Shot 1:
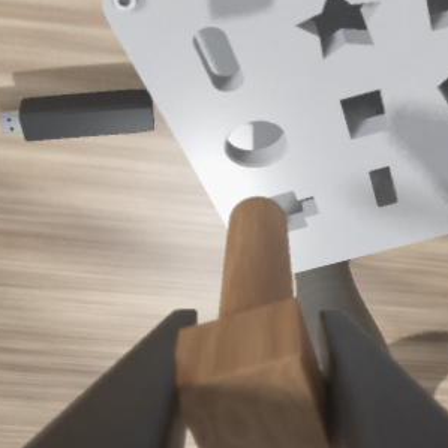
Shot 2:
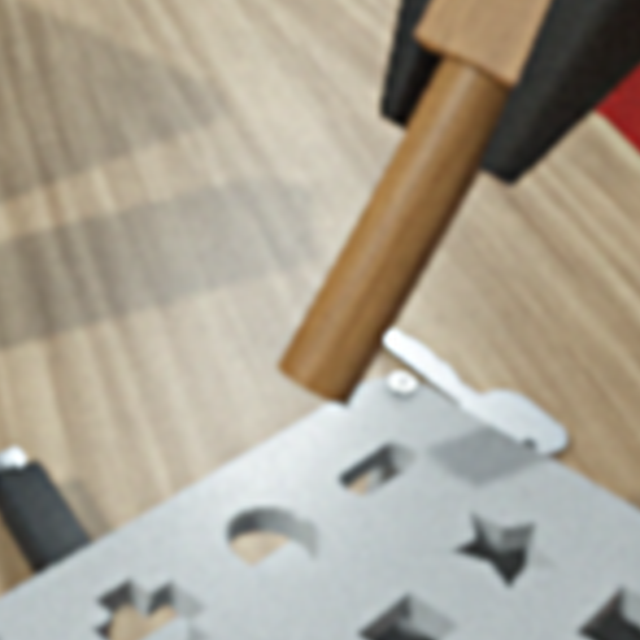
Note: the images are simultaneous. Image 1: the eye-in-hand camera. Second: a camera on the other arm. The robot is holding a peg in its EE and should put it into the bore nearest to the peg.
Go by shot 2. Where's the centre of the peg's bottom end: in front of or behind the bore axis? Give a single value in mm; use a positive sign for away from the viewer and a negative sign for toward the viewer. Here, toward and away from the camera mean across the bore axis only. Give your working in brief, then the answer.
Shot 2: leading end at (312, 386), bore at (274, 537)
Shot 1: leading end at (257, 223), bore at (257, 145)
Let g be the gap along the axis, d the offset away from shot 2's camera, and s the offset to the right in shot 2
s ≈ 0.9 mm
In shot 2 it looks 22.8 mm out along the axis: 0.76 g + 0.65 d = 22.8
In shot 1 it looks 16.2 mm out along the axis: 0.71 g - 0.51 d - 0.48 s = 16.2
Solving: g = 26.4 mm, d = 4.2 mm
=> 4.2
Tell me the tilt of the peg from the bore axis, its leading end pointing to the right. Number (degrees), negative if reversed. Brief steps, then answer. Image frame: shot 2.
Leading end at (312, 386)
50 mm back along its center line: (479, 85)
If it were straight, that would be at (375, 70)
The difference has a component of 111.3 px to the right
At about 7.34 px/mm, that's 111.3 / 7.34 = 15.2 mm
Its tail end leans asin(15.2 / 50) = 18° that way, so its leading end points to the left
=> -18
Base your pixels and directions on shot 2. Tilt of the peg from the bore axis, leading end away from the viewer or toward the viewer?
toward
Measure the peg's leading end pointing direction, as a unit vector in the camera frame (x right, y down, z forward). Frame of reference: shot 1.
[0.06, -0.46, 0.89]
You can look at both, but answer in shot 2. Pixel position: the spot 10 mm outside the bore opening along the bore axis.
(284, 489)
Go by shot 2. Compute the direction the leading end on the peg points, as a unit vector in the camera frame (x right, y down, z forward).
[-0.47, 0.86, 0.20]
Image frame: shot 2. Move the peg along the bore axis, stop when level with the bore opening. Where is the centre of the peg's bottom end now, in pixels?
(283, 521)
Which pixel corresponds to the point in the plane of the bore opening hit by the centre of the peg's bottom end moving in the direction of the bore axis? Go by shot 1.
(245, 135)
